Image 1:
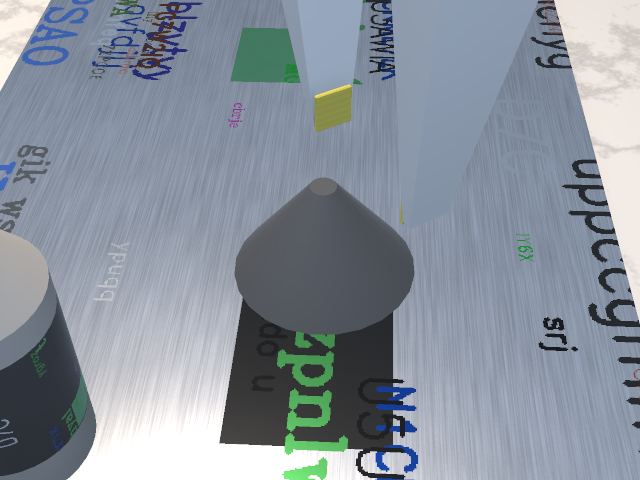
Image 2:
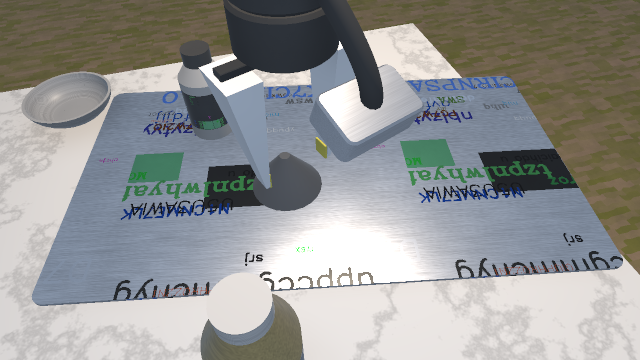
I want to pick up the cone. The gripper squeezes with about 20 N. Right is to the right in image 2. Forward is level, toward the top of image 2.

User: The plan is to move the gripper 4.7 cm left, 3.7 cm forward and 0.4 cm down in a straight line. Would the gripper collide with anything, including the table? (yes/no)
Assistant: no
